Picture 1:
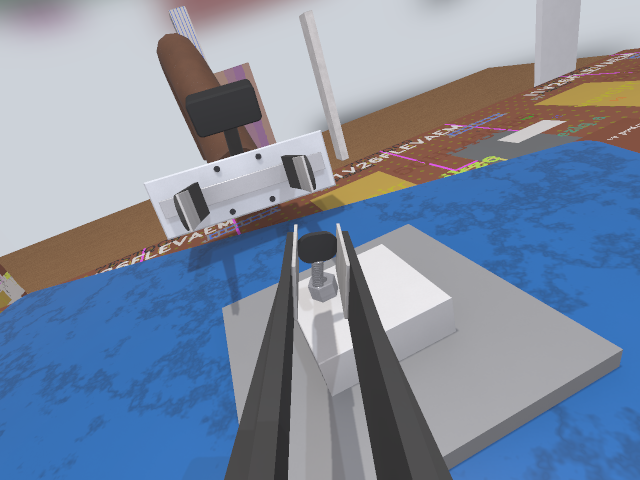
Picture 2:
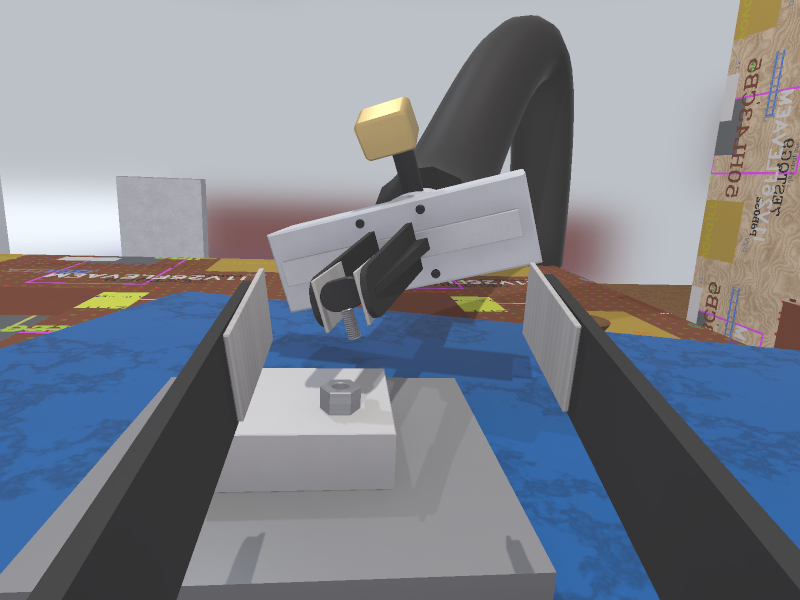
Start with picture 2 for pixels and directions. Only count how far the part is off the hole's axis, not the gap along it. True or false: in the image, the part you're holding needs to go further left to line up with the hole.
True

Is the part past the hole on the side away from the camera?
Yes

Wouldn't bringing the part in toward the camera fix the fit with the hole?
Yes

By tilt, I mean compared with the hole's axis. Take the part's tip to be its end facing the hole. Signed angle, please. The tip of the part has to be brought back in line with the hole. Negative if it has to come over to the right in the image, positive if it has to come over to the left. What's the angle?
16°

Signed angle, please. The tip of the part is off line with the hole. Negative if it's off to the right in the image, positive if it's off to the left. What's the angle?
-16°
